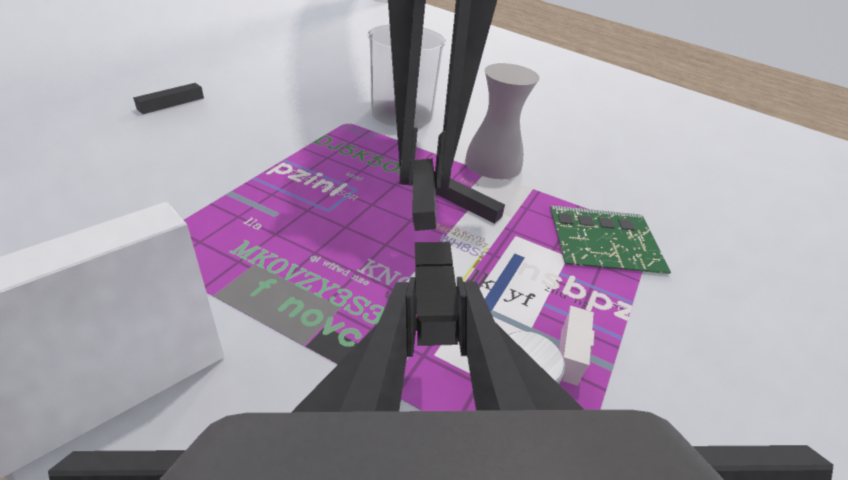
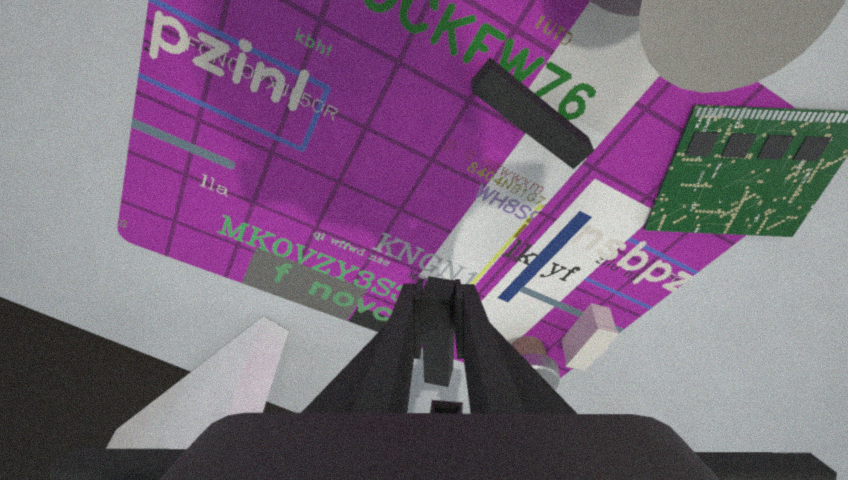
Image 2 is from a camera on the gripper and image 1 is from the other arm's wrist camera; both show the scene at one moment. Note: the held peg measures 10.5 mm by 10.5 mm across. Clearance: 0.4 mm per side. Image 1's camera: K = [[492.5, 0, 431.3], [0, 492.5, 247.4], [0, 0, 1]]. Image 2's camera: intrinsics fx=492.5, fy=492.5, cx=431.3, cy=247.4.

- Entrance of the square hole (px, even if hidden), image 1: (432, 255)
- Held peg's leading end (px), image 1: (424, 221)
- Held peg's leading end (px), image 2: (438, 375)
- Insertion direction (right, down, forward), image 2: [0.04, 0.79, 0.61]
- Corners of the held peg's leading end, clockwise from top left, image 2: (429, 363), (453, 367), (448, 387), (423, 382)
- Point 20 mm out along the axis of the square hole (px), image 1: (430, 228)
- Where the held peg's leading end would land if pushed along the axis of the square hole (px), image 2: (440, 412)
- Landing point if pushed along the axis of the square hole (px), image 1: (426, 256)
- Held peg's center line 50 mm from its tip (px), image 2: (438, 290)
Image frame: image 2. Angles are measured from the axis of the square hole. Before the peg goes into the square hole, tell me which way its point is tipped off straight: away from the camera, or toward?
Away
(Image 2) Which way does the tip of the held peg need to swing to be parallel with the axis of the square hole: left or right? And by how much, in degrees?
Right, 1.6 degrees
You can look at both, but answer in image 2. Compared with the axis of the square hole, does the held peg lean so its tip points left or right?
Left
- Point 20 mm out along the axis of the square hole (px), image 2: (444, 386)
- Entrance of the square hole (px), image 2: (445, 414)
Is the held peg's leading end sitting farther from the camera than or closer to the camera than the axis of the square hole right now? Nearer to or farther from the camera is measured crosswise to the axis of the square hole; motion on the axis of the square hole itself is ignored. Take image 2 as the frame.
Farther
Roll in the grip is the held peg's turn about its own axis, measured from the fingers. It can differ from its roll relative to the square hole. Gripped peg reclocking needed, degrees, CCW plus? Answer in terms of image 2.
+13.0°
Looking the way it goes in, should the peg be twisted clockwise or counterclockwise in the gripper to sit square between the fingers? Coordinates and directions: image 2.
It should be twisted counterclockwise in the gripper.
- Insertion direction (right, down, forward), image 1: [0.05, 0.59, -0.80]
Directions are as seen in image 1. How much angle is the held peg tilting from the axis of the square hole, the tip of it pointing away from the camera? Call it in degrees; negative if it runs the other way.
1.5
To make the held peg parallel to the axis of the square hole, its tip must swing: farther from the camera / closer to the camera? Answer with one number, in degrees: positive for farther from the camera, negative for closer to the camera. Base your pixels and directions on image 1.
-1.5
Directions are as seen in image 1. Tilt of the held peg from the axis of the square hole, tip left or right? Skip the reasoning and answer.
Left
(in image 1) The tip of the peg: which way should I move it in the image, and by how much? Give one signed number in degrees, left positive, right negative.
-1.9°
